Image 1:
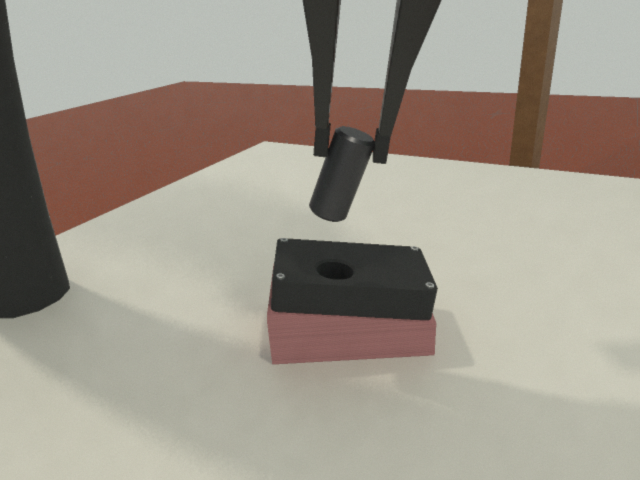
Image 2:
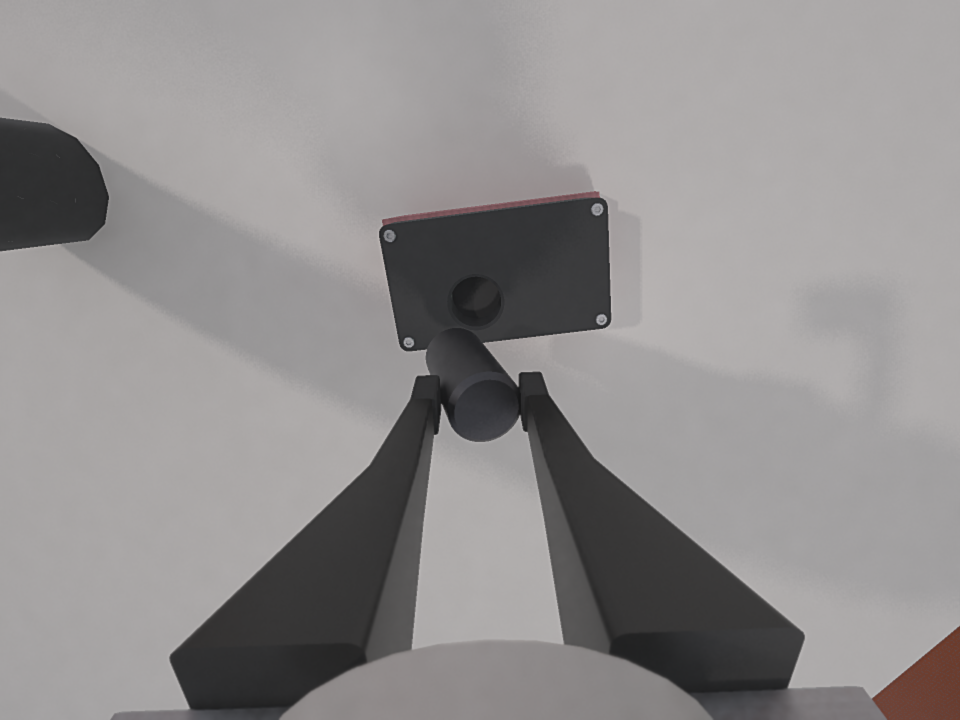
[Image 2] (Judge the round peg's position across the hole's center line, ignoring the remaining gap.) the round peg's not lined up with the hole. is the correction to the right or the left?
to the right
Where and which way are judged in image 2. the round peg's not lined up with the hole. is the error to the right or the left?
to the left
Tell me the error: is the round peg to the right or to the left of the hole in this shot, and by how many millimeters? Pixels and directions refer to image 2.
To the left, 9.0 millimeters
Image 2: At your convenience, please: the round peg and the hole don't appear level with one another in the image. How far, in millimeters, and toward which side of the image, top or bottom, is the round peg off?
Toward the bottom, 12.7 mm
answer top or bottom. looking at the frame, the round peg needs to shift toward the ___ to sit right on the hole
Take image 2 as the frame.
top
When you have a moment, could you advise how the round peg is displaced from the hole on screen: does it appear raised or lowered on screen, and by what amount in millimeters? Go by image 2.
Lowered, 12.7 mm
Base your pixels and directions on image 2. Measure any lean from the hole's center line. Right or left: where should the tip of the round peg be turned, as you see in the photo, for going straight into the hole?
right
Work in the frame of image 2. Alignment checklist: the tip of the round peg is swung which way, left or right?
left
